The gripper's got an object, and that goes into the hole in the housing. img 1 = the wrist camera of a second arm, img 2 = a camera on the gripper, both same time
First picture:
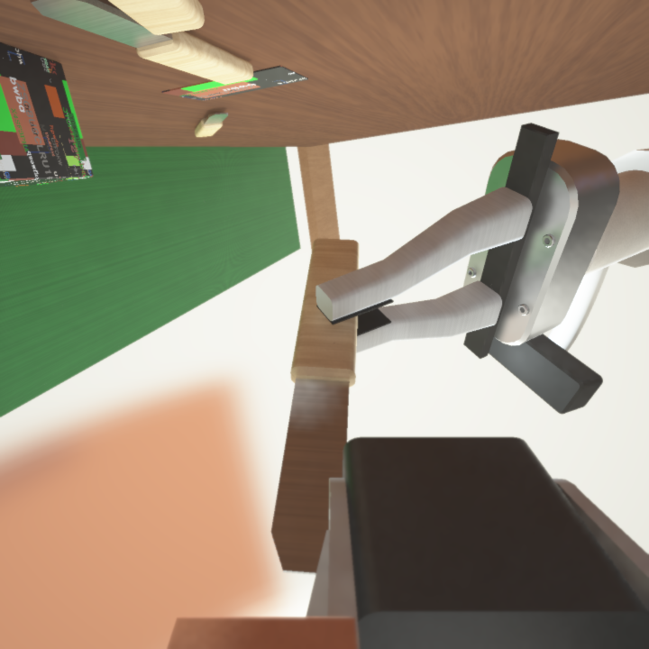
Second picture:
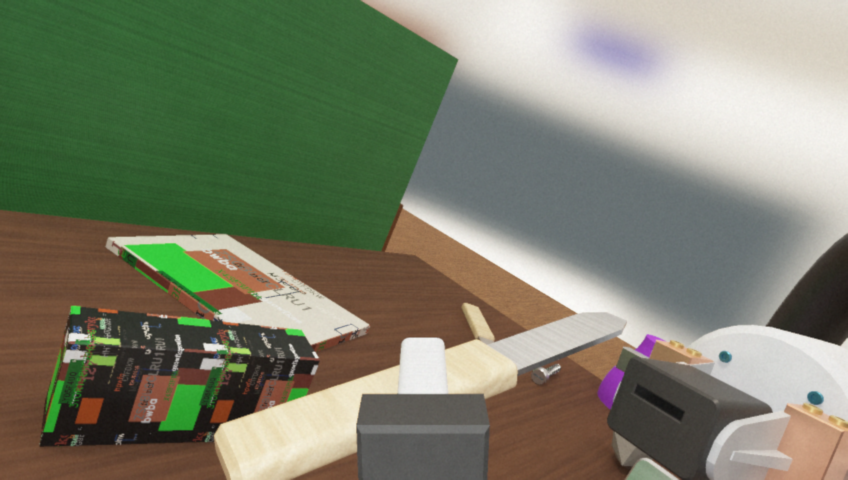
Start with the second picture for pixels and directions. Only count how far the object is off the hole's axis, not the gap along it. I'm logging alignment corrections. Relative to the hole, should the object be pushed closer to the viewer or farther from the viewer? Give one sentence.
It should be pushed closer to the viewer.
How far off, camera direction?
16.2 mm too far from the camera.
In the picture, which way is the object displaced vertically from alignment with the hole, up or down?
Up
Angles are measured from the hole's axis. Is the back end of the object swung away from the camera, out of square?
Yes
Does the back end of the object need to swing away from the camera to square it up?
No
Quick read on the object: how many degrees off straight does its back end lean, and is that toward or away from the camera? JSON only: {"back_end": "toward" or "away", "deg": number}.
{"back_end": "away", "deg": 3}
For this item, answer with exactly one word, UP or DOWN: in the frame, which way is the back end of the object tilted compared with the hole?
DOWN
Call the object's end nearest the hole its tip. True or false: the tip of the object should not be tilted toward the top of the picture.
True
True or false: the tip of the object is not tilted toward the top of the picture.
False
